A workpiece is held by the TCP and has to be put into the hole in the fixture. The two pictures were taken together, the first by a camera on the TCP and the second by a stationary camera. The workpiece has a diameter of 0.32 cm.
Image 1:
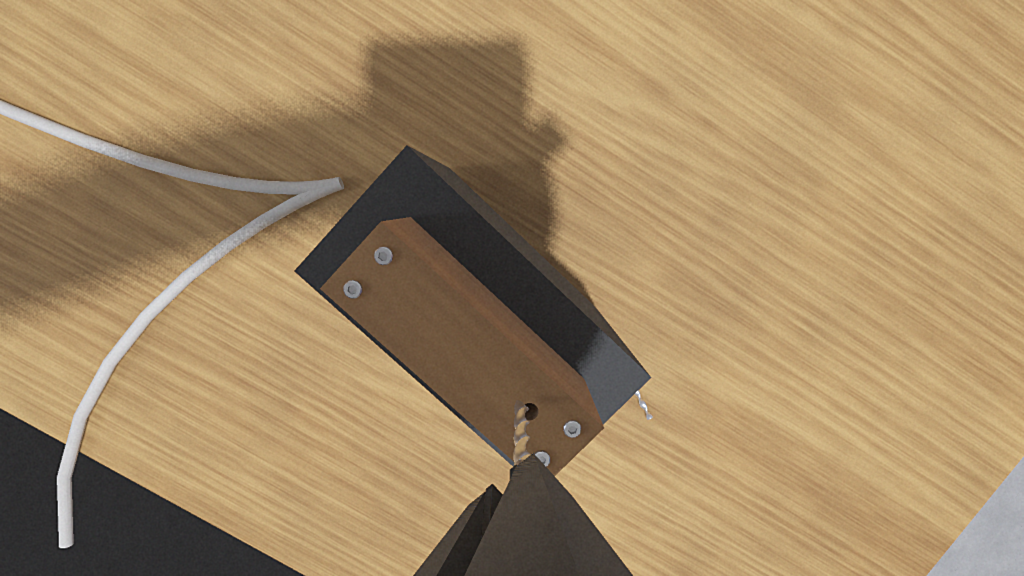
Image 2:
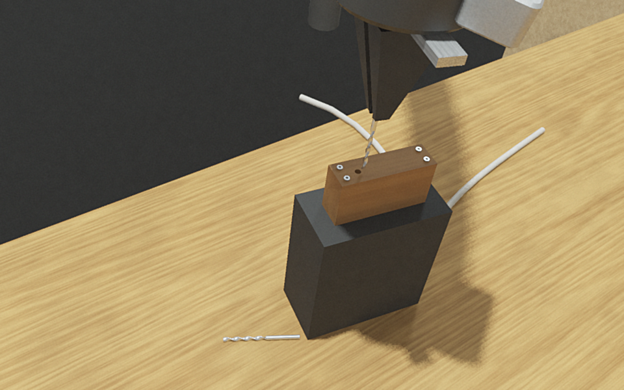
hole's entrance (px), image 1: (529, 411)
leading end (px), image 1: (521, 405)
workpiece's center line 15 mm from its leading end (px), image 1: (521, 431)
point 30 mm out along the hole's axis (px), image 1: (534, 474)
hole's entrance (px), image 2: (357, 171)
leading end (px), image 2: (363, 168)
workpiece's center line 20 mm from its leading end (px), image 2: (369, 143)
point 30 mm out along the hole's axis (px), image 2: (365, 134)
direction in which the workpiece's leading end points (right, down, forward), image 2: [-0.13, 0.70, 0.70]
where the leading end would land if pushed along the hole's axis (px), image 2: (362, 171)
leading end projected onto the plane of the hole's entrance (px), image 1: (521, 401)
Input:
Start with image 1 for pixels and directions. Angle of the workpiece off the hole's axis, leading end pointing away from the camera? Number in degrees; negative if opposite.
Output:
1.4
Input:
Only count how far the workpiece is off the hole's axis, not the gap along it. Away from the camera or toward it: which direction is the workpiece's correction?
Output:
Away from the camera.
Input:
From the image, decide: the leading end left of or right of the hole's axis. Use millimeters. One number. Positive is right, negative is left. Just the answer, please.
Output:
-2
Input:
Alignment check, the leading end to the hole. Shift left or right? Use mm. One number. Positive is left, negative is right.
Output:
-2
